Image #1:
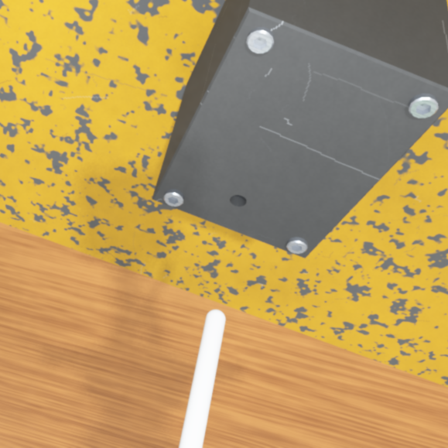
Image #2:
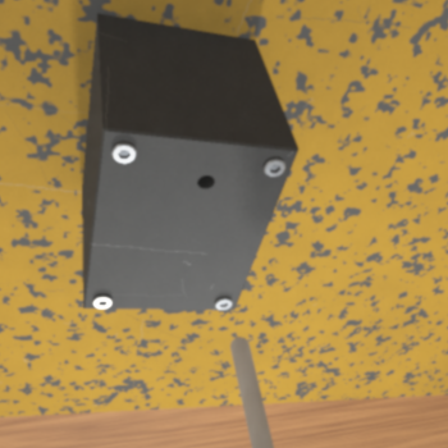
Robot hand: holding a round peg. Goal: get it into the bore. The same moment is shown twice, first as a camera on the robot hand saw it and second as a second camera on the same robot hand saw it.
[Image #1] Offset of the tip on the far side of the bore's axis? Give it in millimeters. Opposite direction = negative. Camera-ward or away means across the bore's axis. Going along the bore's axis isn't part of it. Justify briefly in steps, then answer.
Image #1: tip at [217, 311], bore at [238, 200]
Image #2: tip at [238, 338], bore at [206, 182]
Let g be the gap along the axis, d the offset away from image #1's camera, and s the offset to the right in image #1
s ≈ -0.3 mm
In image #1 it looks 25.6 mm out along the axis: 0.73 g + 0.68 d = 25.6
In image #2 it looks 36.3 mm out along the axis: 0.66 g - 0.75 d - 0.06 s = 36.3
Solving: g = 44.0 mm, d = -9.6 mm
=> -9.6
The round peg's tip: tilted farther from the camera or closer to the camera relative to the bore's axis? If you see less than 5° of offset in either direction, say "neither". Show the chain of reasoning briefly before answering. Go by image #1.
If it were straight, the round peg would be seen about 57° from end-on
It's seen about 55° from end-on
Its back end leans 57 - 55 = 2° closer to the camera, so its tip points farther from the camera
=> neither
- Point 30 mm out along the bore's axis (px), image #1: [222, 286]
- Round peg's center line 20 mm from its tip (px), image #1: [201, 389]
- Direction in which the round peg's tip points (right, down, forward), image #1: [0.26, -0.70, 0.66]
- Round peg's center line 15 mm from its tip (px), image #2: [251, 397]
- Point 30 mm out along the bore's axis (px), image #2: [224, 266]
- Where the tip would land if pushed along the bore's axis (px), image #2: [209, 208]
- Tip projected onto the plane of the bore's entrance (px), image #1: [241, 176]
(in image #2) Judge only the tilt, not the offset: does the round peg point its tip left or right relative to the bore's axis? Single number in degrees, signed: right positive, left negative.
0
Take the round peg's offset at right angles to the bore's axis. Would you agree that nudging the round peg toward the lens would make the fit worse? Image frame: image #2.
No
